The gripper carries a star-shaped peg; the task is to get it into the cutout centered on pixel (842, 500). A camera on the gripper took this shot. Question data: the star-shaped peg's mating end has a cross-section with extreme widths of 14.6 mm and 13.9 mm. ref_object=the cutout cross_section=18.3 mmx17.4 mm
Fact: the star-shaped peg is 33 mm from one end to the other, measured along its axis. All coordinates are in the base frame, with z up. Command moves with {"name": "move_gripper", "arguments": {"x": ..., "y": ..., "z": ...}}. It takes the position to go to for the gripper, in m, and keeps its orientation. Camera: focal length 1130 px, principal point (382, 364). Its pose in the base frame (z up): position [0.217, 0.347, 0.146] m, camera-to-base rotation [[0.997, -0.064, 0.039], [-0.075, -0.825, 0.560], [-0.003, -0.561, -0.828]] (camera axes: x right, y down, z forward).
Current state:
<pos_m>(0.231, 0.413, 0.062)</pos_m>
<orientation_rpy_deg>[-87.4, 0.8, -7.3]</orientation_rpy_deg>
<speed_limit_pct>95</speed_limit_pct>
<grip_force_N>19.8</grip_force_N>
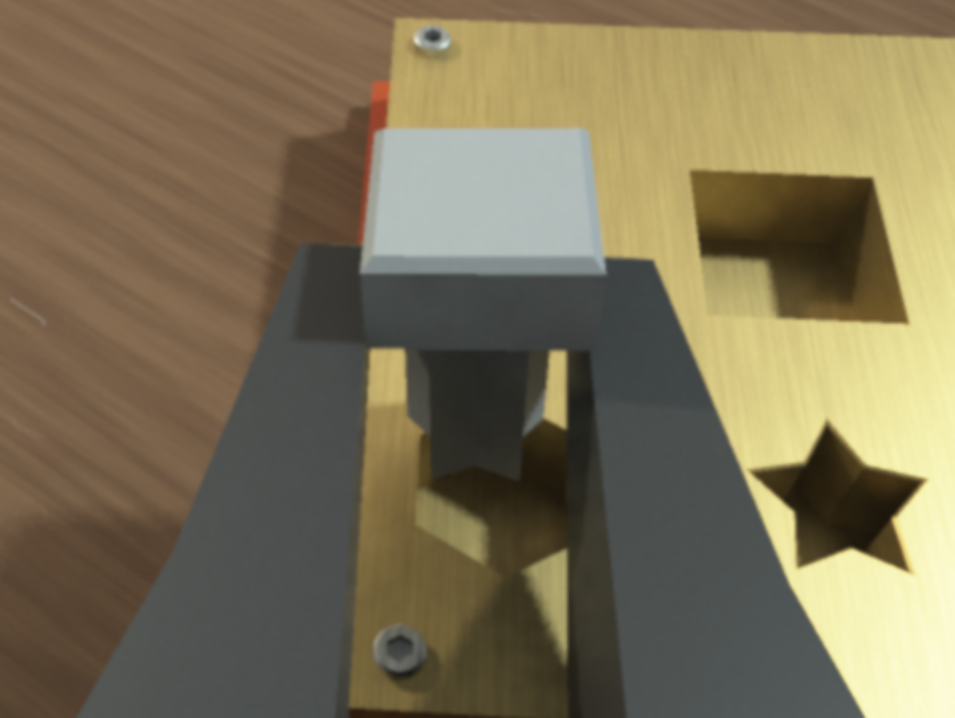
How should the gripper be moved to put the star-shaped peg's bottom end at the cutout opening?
{"name": "move_gripper", "arguments": {"x": 0.269, "y": 0.404, "z": 0.059}}

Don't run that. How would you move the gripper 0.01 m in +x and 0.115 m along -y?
{"name": "move_gripper", "arguments": {"x": 0.241, "y": 0.298, "z": 0.062}}
